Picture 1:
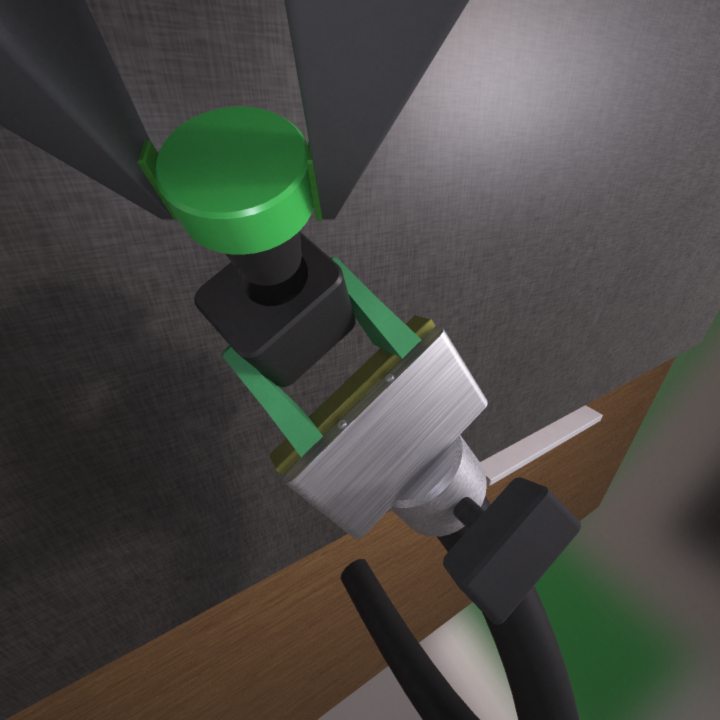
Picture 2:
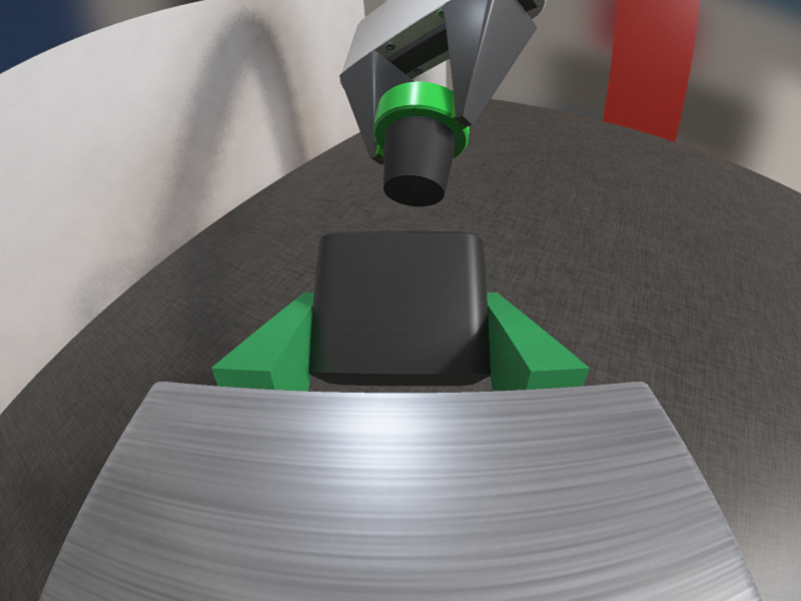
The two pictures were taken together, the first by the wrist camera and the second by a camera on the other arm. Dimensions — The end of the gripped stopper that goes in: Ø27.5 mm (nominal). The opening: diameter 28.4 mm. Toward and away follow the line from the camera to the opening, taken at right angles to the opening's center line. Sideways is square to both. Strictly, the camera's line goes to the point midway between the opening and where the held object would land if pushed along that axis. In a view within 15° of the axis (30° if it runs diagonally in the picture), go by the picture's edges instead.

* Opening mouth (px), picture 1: [274, 275]
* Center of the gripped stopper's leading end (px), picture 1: [269, 258]
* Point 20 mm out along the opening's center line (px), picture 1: [256, 245]
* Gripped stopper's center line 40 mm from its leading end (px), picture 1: [231, 155]
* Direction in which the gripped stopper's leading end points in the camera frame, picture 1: [0.00, 0.37, 0.93]
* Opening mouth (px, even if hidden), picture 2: [415, 257]
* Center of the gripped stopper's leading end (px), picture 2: [413, 191]
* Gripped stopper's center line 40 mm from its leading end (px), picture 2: [423, 112]
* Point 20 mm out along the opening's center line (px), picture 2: [415, 210]
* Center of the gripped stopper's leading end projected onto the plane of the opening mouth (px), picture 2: [414, 246]
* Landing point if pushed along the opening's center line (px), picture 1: [288, 290]

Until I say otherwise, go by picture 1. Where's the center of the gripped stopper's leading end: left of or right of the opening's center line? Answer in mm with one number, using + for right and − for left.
1.5

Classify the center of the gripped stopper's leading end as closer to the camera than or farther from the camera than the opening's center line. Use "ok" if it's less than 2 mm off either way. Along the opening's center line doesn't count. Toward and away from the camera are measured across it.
Closer

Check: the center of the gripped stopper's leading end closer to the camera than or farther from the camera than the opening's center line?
Closer

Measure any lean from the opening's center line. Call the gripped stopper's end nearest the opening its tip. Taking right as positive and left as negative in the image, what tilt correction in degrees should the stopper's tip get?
7°

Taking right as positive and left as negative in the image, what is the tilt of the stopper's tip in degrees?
-7°
